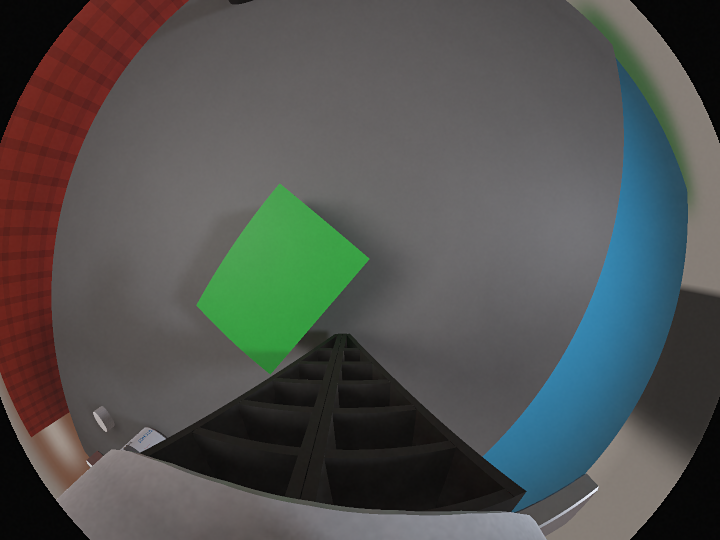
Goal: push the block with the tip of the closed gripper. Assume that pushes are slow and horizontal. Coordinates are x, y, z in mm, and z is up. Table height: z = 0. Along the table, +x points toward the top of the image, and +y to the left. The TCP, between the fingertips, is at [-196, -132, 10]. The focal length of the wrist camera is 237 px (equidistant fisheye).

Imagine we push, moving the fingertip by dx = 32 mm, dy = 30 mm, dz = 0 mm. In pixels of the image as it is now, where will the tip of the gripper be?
[286, 287]

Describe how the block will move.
It slides, and turns clockwise by about 30° (seen from above).

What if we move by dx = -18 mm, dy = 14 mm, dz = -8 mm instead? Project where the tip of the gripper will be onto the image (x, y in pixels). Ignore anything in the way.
[322, 365]
